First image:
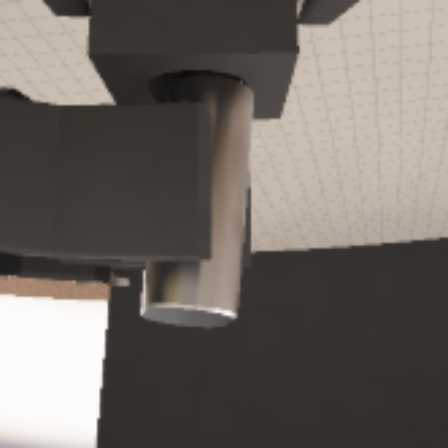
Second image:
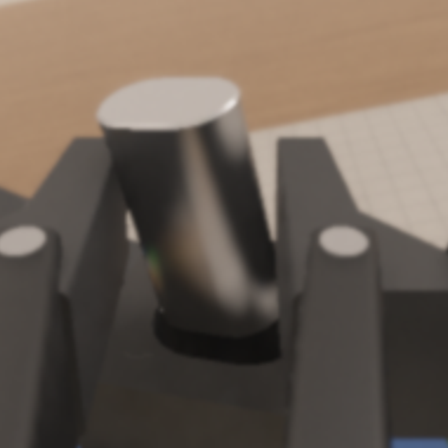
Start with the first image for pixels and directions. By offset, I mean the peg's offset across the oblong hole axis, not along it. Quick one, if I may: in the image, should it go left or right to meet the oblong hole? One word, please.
left
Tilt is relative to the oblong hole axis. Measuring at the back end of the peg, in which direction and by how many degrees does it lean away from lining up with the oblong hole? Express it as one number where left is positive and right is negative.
+5°
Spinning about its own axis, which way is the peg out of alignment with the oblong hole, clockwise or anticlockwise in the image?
It's out clockwise.
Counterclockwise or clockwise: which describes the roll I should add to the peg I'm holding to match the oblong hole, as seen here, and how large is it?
Counterclockwise, 10°.
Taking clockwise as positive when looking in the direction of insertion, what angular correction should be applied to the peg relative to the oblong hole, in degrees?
-10°
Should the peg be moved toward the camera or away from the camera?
away from the camera
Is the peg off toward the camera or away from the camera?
toward the camera
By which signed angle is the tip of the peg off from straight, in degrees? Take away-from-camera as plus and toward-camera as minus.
+11°
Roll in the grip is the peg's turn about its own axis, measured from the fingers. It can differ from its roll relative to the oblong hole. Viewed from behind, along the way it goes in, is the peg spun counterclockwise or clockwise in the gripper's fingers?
clockwise
